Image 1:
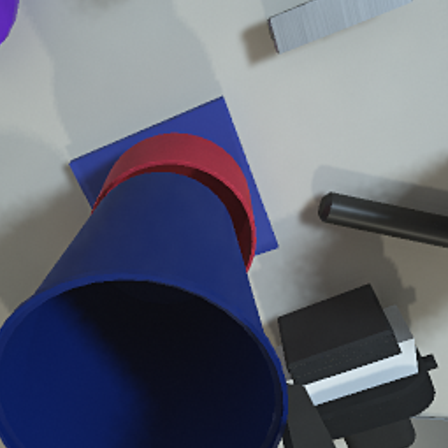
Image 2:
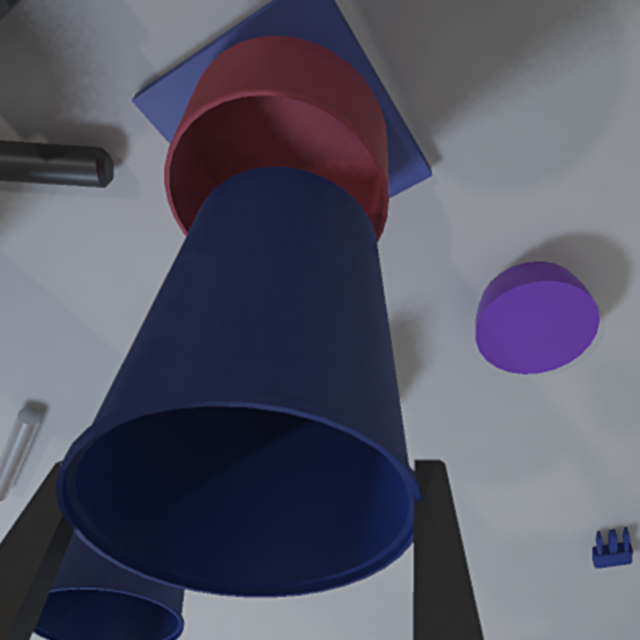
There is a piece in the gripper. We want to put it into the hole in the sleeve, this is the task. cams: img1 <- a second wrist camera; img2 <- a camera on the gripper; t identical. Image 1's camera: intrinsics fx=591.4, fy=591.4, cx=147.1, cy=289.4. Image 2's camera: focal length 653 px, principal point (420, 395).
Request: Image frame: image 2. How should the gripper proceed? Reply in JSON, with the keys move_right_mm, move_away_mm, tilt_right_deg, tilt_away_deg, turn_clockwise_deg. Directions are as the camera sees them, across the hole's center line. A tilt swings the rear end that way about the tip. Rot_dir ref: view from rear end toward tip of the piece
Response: {"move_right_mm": -4.5, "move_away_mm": -5.4, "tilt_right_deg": 0, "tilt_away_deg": 0, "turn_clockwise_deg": 0}
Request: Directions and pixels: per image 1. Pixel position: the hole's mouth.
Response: (170, 243)
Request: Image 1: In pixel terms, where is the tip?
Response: (161, 242)
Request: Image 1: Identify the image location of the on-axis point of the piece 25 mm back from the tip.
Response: (155, 277)
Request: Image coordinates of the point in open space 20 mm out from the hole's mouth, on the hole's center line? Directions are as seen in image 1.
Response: (166, 268)
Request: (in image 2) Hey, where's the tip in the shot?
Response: (288, 250)
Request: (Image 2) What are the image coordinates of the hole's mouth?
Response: (279, 201)
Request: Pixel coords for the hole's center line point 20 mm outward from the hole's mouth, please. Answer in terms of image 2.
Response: (271, 243)
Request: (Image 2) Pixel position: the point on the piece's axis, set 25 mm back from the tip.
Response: (279, 310)
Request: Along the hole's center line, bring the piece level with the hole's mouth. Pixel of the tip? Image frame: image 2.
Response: (292, 221)
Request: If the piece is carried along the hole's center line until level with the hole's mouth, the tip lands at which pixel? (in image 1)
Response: (164, 225)
